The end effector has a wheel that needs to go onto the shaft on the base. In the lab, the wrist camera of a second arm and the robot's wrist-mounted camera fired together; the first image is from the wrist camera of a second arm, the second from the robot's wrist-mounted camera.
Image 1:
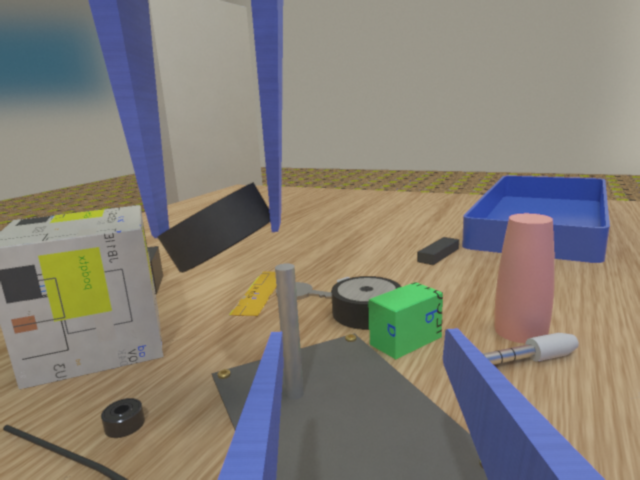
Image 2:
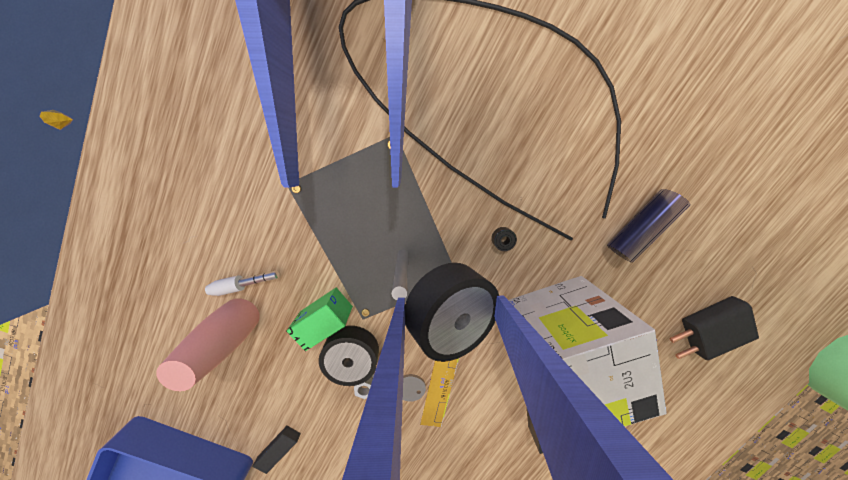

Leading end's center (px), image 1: [228, 245]
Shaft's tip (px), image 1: [284, 266]
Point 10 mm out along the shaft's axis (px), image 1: [282, 245]
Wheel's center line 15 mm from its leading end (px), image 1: [209, 214]
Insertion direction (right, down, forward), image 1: [0.05, 0.95, 0.30]
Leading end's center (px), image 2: [442, 301]
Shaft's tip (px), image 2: [399, 293]
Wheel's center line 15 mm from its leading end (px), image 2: [459, 318]
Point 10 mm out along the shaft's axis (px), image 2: [398, 302]
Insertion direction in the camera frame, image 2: [-0.04, -0.29, 0.96]
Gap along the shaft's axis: 12 mm
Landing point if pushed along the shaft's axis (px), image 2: [440, 291]
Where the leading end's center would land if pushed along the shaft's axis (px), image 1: [231, 270]

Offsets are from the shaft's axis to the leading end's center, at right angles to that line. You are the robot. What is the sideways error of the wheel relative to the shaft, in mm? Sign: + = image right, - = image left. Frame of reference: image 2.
+23 mm

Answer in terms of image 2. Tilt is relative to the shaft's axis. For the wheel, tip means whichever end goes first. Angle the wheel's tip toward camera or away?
away

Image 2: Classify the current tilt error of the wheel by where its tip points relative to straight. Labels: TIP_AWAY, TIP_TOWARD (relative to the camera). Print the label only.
TIP_TOWARD

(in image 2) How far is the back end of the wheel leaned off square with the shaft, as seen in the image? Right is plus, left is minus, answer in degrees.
26°

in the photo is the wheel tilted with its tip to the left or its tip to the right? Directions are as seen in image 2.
left

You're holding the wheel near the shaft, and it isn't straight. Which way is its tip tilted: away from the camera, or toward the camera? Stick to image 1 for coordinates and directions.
toward

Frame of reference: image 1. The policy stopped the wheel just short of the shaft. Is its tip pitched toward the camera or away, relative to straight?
Its tip is pitched toward the camera.

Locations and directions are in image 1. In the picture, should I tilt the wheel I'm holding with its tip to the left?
Yes

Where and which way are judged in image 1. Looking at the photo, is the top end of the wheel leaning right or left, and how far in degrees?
Left, 25°
